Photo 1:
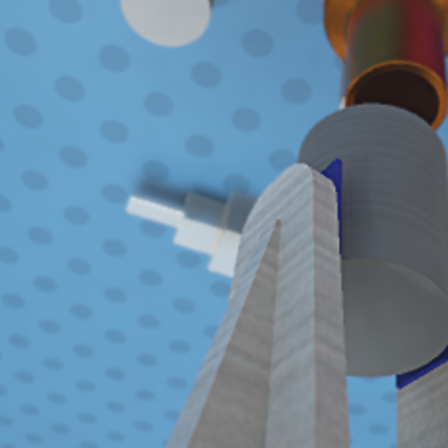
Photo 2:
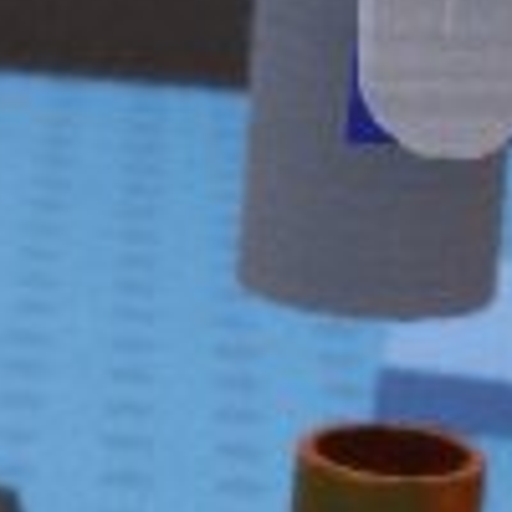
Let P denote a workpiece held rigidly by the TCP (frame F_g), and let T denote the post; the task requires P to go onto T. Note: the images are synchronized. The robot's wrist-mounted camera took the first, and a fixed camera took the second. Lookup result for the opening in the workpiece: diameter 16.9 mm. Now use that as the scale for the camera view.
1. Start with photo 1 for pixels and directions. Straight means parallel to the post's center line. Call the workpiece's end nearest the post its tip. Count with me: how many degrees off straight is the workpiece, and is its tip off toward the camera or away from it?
1.6 degrees, away from the camera.
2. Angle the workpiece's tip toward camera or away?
toward
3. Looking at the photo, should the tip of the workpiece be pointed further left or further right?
It should be pointed further left.
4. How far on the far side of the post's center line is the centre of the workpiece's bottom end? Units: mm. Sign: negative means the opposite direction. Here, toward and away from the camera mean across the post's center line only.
+0.4
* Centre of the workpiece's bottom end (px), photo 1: (371, 165)
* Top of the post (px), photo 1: (396, 107)
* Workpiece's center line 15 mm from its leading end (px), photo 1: (367, 243)
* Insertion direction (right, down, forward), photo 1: [0.07, -0.75, 0.66]
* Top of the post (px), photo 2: (392, 451)
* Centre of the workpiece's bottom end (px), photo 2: (365, 289)
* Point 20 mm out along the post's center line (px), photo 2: (417, 200)
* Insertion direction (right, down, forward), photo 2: [-0.11, 0.96, 0.26]
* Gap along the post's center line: 12.4 mm
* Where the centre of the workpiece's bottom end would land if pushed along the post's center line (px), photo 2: (351, 442)
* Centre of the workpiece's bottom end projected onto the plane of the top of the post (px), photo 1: (372, 110)
